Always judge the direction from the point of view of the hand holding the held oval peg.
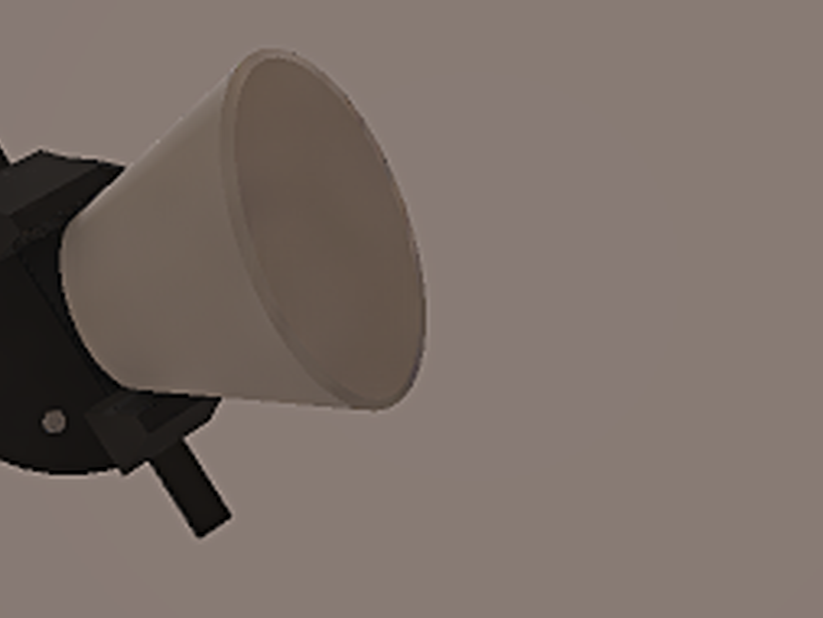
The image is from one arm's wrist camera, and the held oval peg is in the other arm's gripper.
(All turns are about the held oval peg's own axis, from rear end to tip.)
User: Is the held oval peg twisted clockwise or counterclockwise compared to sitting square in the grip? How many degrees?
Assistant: counterclockwise, 11 degrees

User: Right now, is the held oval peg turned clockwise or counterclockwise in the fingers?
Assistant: counterclockwise
